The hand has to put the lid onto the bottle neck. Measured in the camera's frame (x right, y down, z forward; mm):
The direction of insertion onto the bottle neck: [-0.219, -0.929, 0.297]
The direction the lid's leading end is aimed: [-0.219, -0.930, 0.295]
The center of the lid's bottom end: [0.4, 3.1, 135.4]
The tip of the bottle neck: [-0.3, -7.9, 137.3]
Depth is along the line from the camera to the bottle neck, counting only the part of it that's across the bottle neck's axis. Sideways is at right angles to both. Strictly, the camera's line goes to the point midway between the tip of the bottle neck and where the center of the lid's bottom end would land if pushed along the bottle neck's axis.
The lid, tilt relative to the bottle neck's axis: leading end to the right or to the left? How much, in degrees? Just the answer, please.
0 degrees
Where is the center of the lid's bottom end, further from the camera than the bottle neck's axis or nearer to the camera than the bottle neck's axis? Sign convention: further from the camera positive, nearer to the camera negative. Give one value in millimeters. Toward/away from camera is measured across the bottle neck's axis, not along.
1
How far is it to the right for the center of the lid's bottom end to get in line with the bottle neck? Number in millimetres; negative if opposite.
2
